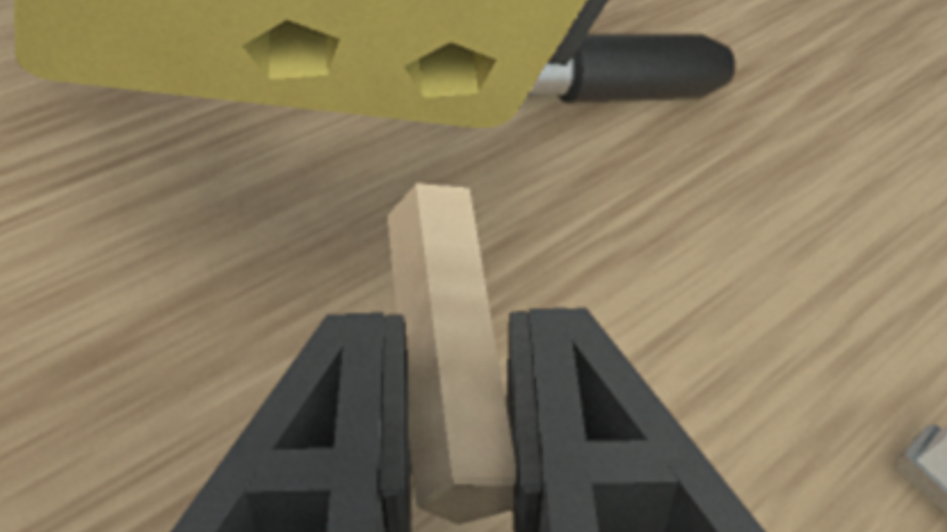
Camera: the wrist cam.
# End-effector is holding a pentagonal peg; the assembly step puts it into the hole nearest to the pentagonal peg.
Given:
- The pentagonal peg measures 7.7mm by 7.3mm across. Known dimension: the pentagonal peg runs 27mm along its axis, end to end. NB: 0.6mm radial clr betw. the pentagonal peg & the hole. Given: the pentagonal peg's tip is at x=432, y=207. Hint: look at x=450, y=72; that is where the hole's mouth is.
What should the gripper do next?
Tilt the pentagonal peg's tail end 9 deg away from the camera, pivoting on its leading end. Twist it 20 deg clockwise, as seen from its tail end. Move the pentagonal peg 3 mm right and 1 mm away from the camera. Then guide it straight in.
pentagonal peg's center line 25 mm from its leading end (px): x=469, y=477
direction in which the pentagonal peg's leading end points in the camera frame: [-0.11, -0.72, 0.68]
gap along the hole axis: 16 mm
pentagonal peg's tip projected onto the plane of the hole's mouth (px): x=419, y=67
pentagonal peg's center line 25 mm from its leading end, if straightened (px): x=460, y=497
